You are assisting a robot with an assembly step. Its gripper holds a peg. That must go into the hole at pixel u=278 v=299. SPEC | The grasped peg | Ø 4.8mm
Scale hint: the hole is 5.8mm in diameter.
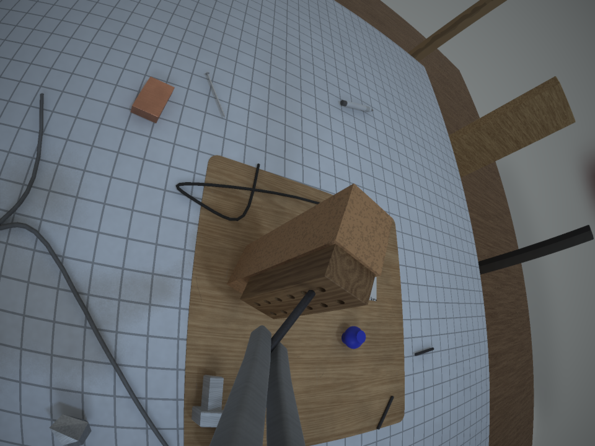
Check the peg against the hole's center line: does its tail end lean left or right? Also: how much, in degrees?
Left, 15 degrees
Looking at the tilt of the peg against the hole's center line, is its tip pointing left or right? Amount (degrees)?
Right, 15 degrees
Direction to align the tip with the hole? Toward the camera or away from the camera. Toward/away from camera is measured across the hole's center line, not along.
Away
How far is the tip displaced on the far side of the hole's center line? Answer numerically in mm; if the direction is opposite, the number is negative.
-41.0
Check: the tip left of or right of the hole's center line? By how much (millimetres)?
Right, 18.4 mm
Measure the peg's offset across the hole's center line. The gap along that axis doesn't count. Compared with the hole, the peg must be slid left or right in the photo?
Left
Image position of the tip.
(312,291)
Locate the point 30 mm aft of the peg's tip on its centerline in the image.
(283,330)
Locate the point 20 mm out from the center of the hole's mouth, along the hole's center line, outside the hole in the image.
(267,324)
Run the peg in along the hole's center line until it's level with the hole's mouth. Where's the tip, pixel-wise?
(314,287)
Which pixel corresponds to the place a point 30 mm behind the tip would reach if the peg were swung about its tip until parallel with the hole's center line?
(295,339)
